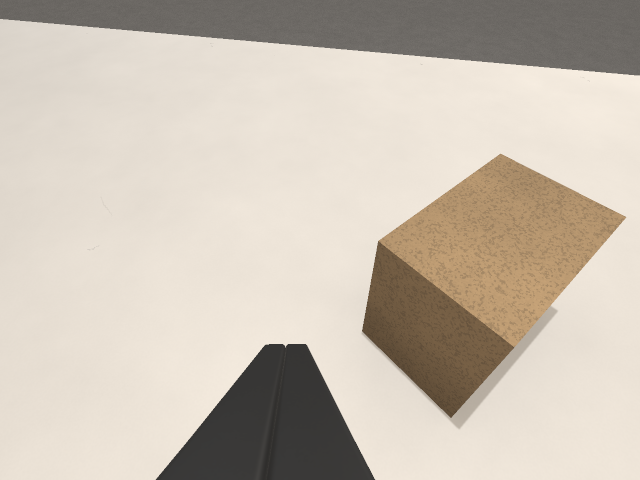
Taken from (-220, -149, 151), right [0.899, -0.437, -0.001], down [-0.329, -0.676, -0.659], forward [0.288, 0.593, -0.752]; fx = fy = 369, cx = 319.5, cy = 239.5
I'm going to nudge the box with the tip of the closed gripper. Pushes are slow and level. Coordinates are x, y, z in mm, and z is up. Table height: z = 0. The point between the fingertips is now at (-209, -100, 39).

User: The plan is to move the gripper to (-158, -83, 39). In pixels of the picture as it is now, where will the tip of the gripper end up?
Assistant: (389, 263)

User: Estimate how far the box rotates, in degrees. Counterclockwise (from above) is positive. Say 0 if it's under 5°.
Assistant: -13

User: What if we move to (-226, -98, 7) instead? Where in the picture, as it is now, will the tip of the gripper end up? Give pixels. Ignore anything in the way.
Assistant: (246, 409)

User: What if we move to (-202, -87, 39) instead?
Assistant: (289, 318)
